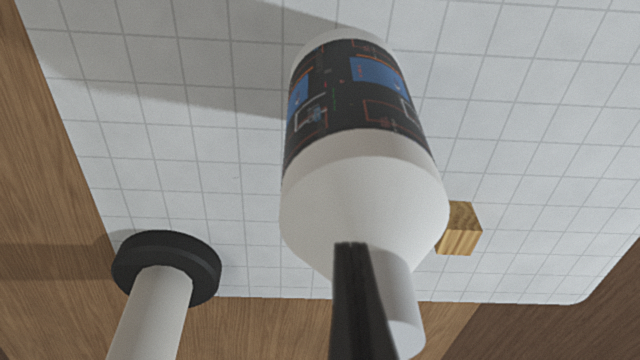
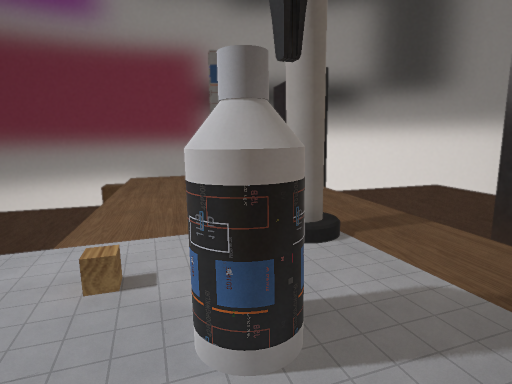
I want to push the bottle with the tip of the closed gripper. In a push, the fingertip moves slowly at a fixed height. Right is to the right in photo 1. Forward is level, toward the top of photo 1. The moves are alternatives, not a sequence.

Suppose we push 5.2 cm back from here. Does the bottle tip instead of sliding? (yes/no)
yes

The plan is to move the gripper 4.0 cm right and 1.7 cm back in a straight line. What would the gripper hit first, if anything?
Nothing

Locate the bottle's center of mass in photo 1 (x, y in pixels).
(353, 149)
